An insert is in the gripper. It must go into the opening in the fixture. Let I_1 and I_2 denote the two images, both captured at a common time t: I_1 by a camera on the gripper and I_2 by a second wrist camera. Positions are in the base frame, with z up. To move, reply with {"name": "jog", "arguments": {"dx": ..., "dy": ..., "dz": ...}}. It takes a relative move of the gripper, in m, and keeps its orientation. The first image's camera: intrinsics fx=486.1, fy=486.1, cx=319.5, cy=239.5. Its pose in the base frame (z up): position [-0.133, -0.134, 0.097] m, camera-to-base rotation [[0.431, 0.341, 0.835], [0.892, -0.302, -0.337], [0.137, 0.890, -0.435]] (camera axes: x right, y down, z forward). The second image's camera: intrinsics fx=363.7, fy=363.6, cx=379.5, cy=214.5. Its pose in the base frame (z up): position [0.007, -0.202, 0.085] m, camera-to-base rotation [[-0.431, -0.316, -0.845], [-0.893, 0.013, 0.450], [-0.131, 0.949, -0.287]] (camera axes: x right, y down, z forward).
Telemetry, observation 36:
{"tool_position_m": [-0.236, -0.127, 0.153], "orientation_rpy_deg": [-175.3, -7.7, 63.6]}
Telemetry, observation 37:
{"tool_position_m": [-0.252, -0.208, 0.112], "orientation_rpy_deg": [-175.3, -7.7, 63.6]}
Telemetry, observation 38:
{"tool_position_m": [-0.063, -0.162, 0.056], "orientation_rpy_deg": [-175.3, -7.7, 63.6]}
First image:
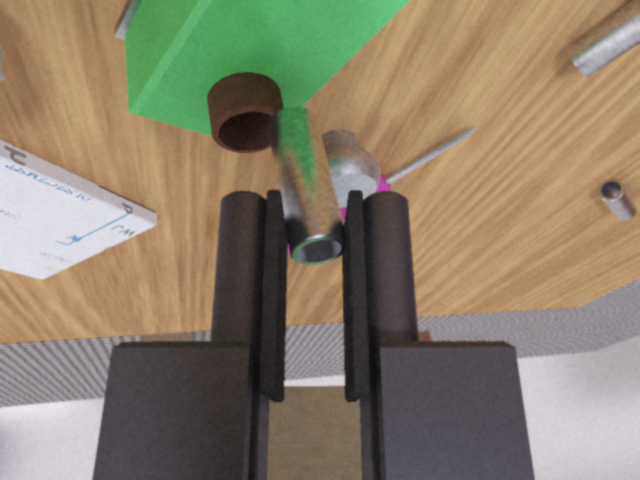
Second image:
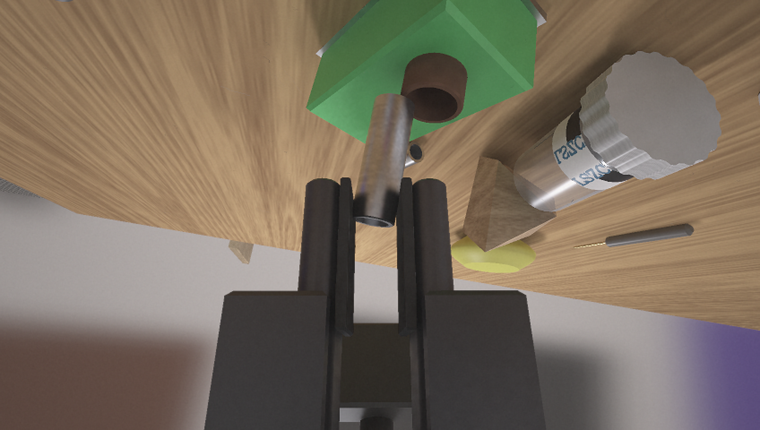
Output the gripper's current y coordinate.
-0.162

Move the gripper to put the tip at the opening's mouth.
{"name": "jog", "arguments": {"dx": -0.003, "dy": -0.008, "dz": 0.000}}

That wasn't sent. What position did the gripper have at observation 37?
[-0.252, -0.208, 0.112]

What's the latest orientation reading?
[-175.3, -7.7, 63.6]
